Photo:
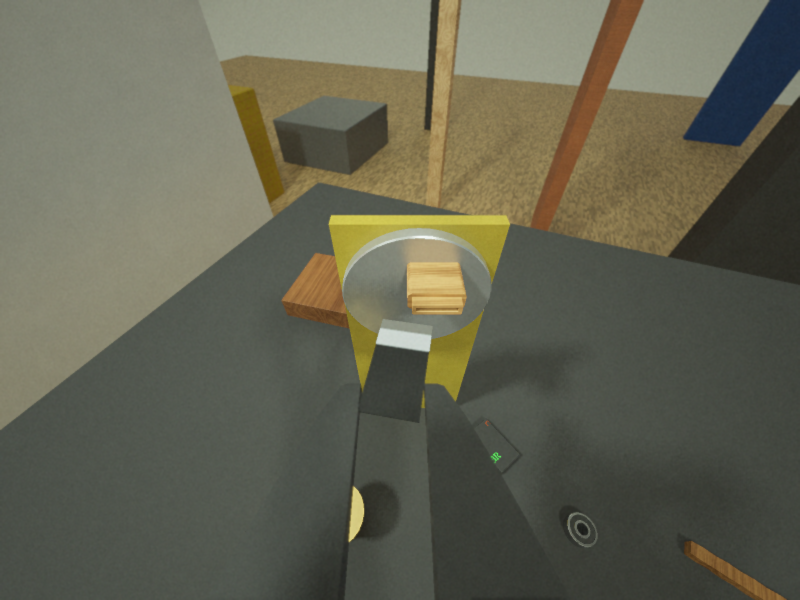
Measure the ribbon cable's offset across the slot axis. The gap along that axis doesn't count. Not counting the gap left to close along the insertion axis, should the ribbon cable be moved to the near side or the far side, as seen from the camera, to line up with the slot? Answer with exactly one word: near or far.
far
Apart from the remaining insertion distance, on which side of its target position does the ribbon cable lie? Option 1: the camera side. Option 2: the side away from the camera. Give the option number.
1
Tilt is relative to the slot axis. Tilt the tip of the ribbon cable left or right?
Left
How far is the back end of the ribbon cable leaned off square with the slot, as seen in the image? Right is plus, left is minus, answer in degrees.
-10°
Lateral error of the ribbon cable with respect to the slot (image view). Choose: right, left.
Left
